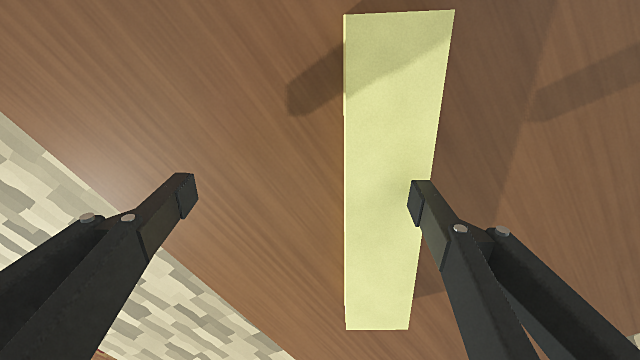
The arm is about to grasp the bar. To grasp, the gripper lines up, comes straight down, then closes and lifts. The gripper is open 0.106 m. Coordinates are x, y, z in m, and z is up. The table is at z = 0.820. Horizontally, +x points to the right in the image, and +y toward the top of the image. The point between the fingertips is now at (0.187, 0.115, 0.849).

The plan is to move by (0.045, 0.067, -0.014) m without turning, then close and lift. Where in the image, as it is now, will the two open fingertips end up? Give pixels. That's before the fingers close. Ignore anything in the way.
(281, 38) and (527, 44)

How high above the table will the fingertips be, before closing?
0.015 m

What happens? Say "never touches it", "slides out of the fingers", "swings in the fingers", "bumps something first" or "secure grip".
secure grip

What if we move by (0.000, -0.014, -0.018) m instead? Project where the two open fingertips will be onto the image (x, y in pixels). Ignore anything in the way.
(212, 192) and (397, 198)

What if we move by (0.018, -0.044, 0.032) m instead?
(226, 300) and (450, 308)
